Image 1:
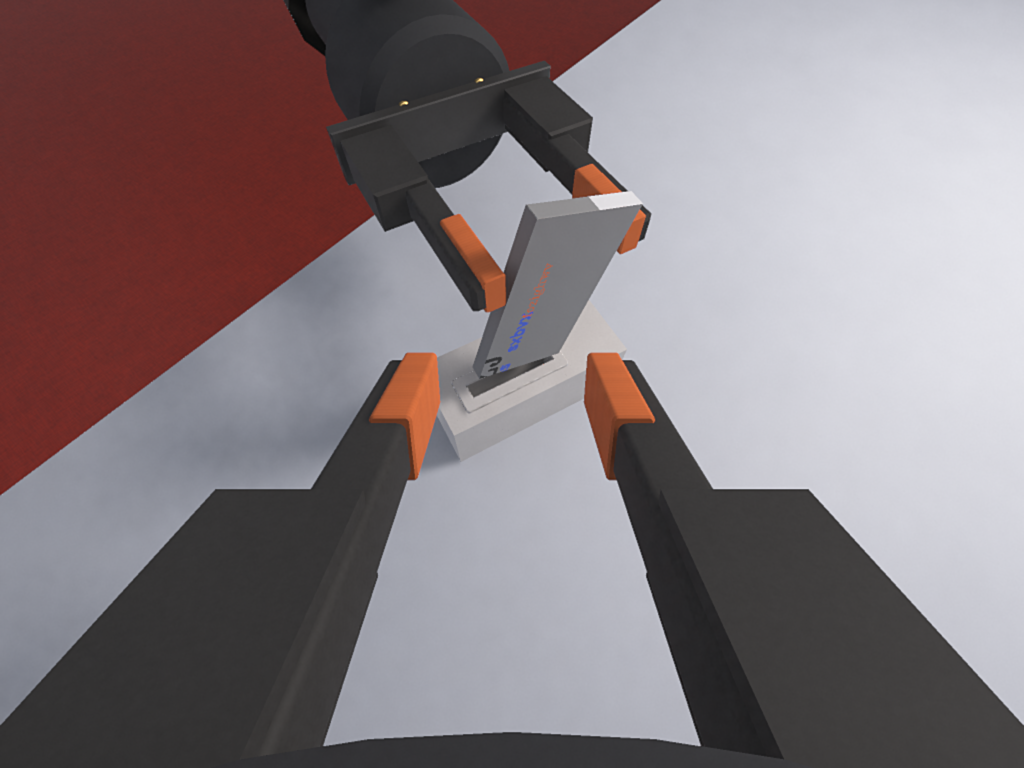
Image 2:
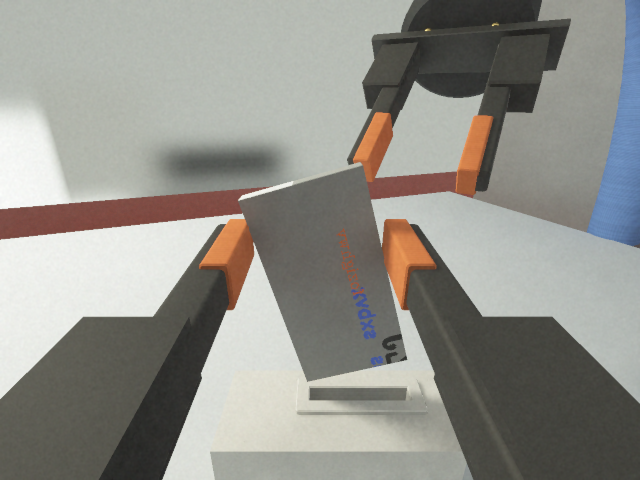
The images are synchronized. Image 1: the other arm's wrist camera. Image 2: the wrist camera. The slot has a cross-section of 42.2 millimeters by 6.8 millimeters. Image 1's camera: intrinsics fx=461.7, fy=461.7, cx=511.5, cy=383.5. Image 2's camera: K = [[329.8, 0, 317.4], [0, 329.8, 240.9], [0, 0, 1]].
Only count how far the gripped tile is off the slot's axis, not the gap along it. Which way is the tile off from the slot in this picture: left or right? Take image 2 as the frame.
left
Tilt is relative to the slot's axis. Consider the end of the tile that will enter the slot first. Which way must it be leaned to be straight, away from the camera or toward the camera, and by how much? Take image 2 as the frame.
Toward the camera, 3°
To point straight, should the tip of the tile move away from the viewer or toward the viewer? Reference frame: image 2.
toward
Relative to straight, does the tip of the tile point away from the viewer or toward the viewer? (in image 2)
away
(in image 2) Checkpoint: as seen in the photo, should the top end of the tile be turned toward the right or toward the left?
right
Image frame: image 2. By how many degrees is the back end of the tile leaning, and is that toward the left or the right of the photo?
16°, toward the left.
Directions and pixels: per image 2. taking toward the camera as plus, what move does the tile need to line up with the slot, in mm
+1.8 mm
